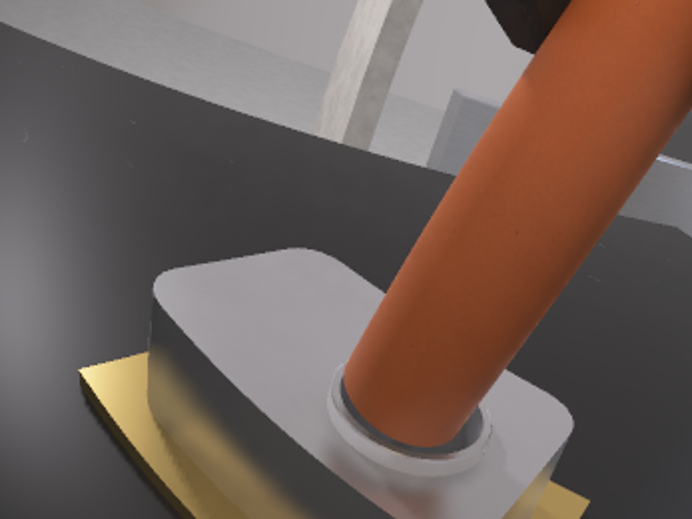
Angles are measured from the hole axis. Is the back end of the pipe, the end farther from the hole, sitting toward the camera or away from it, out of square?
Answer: Toward the camera
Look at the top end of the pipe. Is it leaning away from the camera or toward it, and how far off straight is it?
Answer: Toward the camera, 5 degrees
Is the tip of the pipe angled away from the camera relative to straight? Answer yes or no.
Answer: yes
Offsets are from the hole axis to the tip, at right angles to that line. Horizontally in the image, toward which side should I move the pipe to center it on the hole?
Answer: The right.
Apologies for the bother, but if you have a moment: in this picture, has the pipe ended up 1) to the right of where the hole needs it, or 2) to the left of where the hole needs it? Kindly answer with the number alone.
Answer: 2
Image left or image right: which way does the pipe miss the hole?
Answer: Image left
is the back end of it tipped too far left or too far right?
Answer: right
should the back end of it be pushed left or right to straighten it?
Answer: left
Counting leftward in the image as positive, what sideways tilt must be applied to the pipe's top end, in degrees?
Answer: 12°
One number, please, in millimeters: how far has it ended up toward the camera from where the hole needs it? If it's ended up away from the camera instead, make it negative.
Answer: +5.1 mm
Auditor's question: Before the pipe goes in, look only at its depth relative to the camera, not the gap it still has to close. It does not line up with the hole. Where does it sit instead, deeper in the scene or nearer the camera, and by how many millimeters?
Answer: Nearer the camera, 5.1 mm
